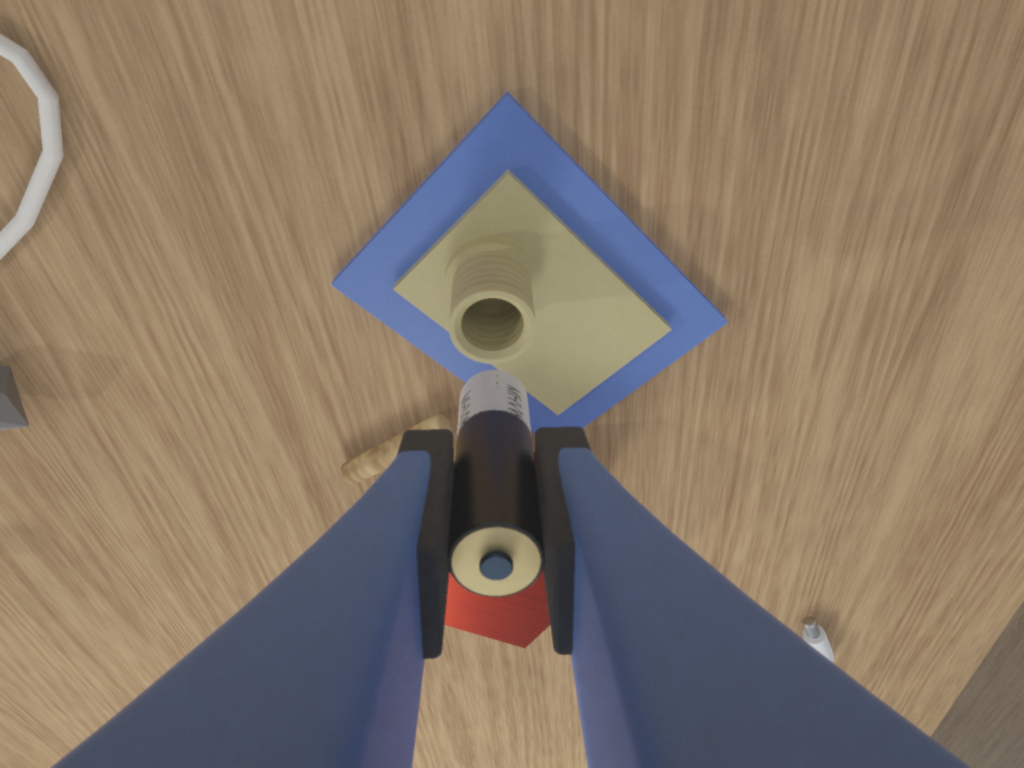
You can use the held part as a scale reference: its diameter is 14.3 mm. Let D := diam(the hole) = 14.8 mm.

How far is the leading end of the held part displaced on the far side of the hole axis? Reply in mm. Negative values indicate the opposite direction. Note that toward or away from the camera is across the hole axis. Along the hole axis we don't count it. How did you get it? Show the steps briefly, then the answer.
Tip at (493, 399), hole at (492, 328)
Gap along the axis ≈ 20.9 mm
Pushed straight in, it lands at (492, 343)
Its miss has a component of 14.5 px further from the camera
Scale that way ≈ 3.53 px/mm
Offset = 14.5 / 3.53 = 4.1 mm
Answer: 4.1
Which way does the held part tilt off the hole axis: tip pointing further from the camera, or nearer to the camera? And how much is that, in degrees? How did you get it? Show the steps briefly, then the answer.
Tip at (493, 399)
50 mm back along its center line: (496, 562)
If it were straight, that would be at (497, 607)
The difference has a component of 39.1 px nearer to the camera
At about 4.01 px/mm, that's 39.1 / 4.01 = 9.8 mm
Its tail end leans asin(9.8 / 50) = 11° that way, so its tip points further from the camera
Answer: Further, 11°
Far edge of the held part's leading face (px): (494, 428)
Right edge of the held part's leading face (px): (527, 398)
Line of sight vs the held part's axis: 28°
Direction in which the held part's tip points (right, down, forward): [-0.03, -0.45, 0.89]
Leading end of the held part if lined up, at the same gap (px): (493, 384)
